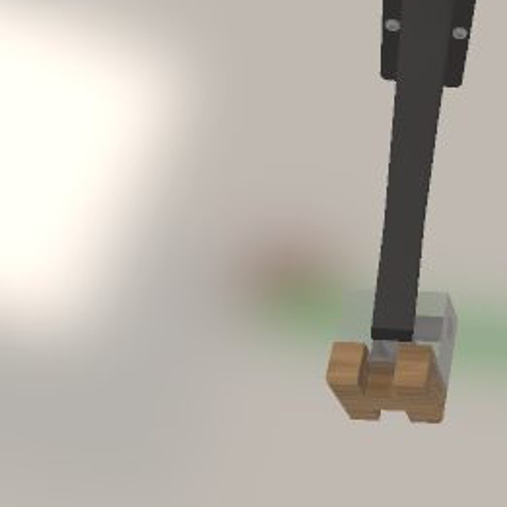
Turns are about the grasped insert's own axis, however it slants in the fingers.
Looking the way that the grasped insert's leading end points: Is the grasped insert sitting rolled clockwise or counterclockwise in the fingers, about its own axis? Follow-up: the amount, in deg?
Clockwise, 15°

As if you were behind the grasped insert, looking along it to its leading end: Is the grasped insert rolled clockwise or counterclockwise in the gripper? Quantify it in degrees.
Clockwise, 15°

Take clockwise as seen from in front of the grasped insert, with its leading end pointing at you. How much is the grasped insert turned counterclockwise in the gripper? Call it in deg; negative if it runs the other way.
15
